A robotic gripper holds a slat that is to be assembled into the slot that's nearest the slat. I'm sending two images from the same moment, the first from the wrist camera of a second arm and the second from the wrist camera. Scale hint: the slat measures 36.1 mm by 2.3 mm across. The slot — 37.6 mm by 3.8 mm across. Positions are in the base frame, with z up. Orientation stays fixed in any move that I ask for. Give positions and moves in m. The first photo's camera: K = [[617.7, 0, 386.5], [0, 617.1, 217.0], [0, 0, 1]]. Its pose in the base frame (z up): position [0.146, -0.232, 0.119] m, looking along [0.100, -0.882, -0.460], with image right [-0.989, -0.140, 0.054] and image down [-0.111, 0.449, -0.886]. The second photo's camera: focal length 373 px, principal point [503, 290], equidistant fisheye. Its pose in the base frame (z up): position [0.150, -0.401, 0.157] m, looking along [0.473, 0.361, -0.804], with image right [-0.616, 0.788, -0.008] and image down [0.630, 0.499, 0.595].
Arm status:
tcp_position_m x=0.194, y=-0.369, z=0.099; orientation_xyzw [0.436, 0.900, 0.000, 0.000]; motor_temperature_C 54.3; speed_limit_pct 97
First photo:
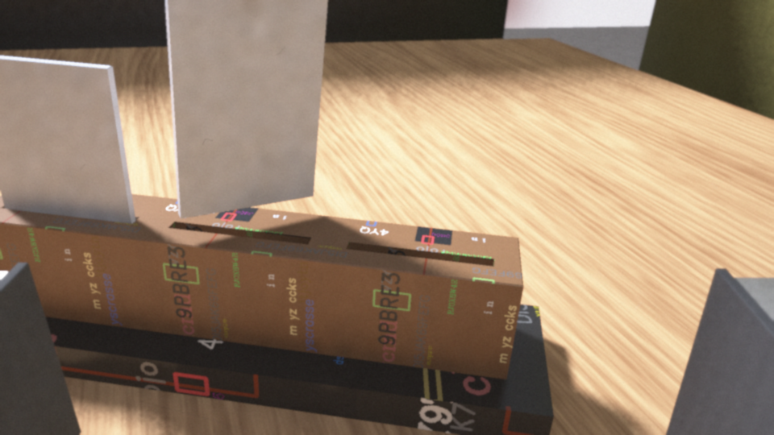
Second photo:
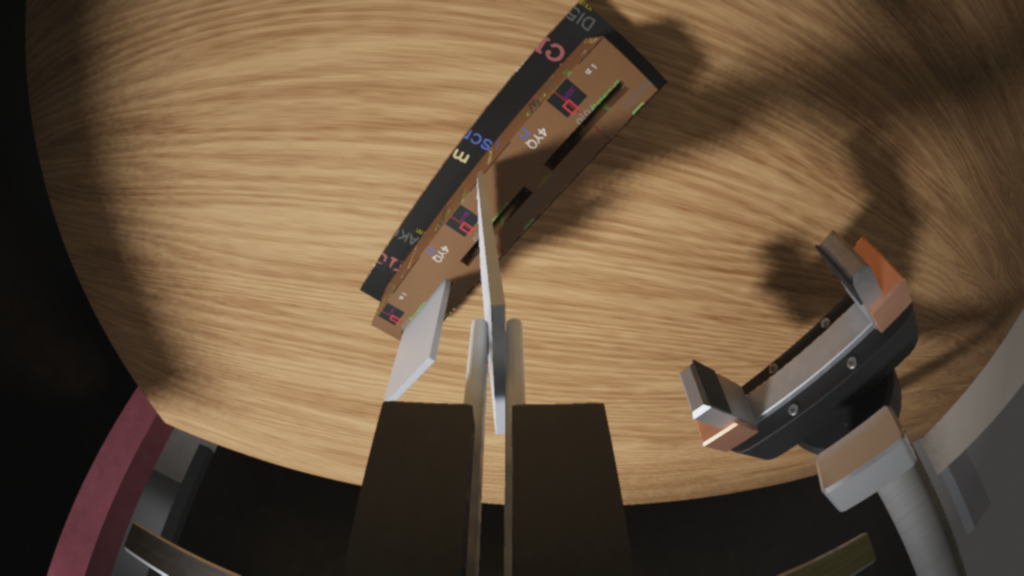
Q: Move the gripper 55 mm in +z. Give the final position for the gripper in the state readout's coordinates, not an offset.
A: x=0.194, y=-0.369, z=0.154
